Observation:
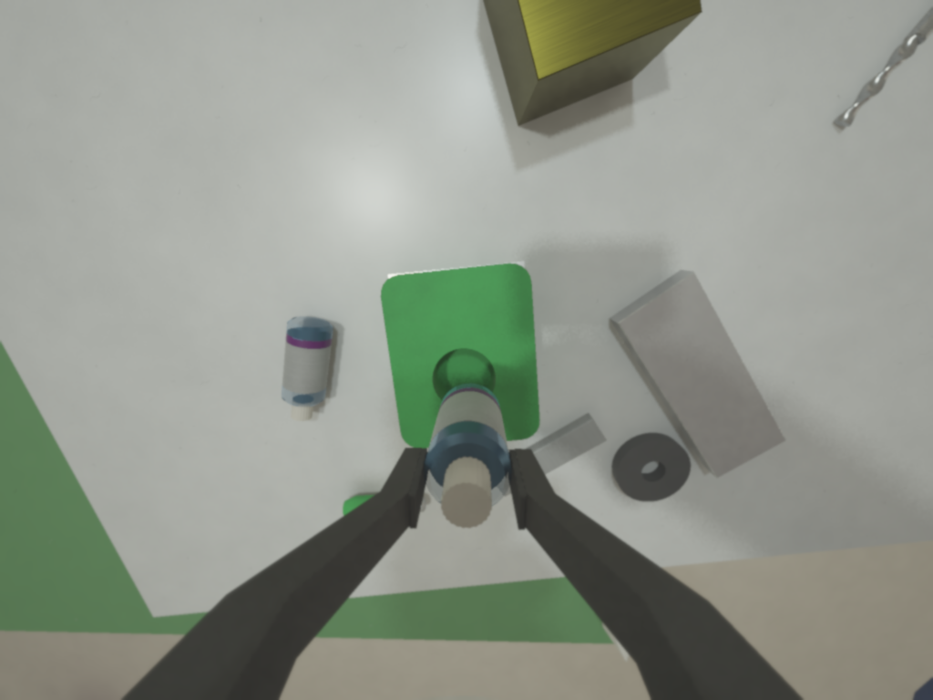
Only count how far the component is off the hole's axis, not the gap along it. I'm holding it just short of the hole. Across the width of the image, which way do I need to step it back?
To the left.
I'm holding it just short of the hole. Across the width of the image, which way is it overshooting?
To the right.
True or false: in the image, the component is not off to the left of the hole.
True
